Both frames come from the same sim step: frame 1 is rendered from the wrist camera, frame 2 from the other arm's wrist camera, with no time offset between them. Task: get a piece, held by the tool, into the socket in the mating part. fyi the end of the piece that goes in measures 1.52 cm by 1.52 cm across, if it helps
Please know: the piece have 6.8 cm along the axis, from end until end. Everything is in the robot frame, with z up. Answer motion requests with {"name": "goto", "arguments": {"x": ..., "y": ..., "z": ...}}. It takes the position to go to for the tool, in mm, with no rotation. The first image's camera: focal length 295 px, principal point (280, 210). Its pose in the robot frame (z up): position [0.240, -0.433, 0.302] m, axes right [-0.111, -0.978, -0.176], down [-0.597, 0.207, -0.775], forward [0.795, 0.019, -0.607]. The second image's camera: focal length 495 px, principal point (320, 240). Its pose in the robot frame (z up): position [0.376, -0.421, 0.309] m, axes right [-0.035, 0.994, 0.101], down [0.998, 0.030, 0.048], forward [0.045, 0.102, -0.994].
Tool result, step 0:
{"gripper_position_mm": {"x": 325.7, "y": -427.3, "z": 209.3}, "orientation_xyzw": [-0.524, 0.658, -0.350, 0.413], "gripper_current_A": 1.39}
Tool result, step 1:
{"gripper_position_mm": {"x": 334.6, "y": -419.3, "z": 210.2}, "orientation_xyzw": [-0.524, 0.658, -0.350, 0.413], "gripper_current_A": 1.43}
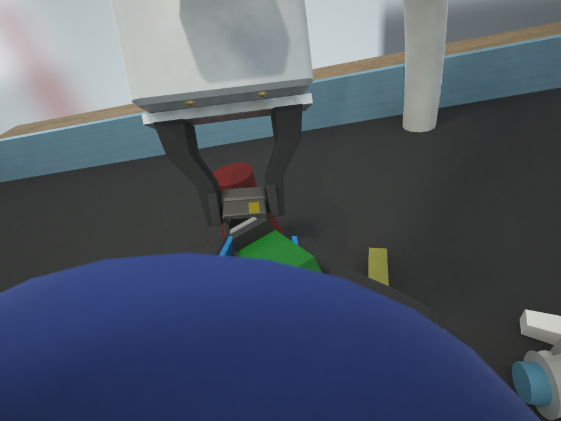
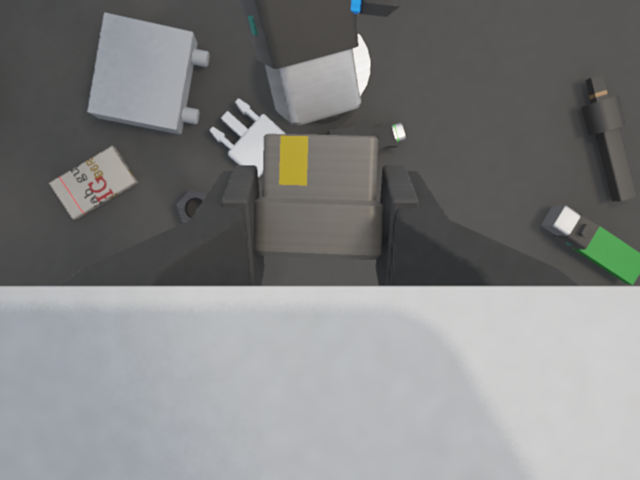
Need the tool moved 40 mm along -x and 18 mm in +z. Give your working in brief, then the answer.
Now at {"x": 334.6, "y": -419.3, "z": 210.2}
Move by {"x": -40.0, "y": 0.0, "z": 18.0}
x: 334.6 - 40.0 = 294.6
y: -419.3 + 0.0 = -419.3
z: 210.2 + 18.0 = 228.2
=> {"name": "goto", "arguments": {"x": 294.6, "y": -419.3, "z": 228.2}}
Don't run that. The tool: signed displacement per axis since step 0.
{"x": 8.9, "y": 8.0, "z": 0.9}
